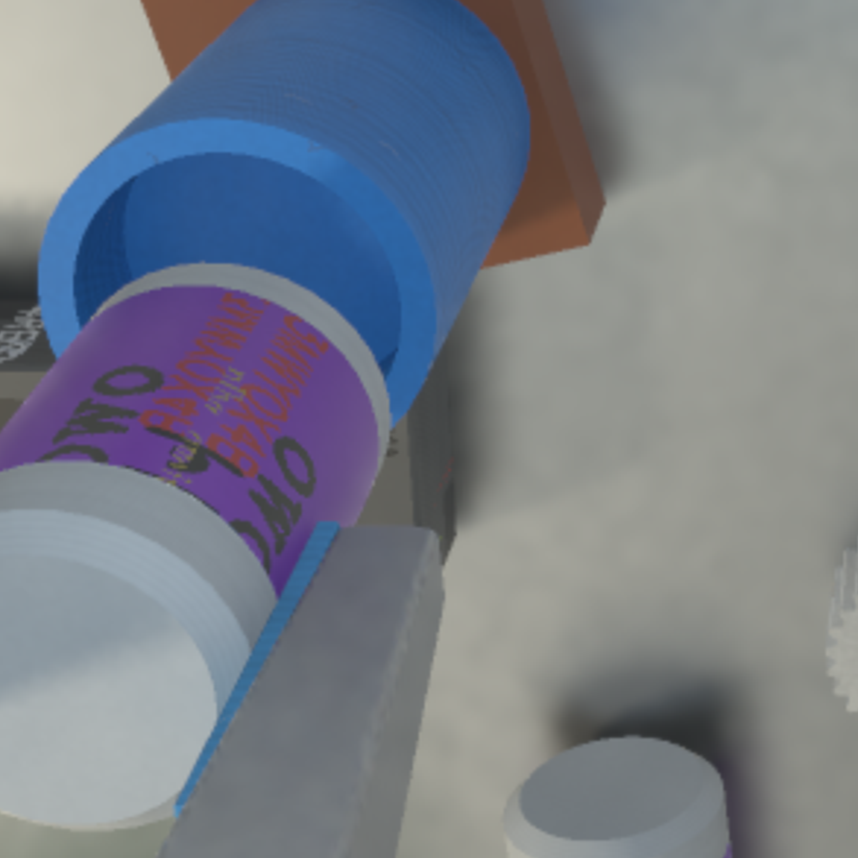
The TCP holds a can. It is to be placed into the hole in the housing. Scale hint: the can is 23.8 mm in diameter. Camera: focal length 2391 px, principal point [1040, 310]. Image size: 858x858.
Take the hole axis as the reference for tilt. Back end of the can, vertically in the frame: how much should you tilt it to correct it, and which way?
3°, up
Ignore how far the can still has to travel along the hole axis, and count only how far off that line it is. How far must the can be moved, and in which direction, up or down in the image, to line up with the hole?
4.5 mm up
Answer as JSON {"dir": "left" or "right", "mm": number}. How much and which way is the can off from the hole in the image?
{"dir": "right", "mm": 1.4}
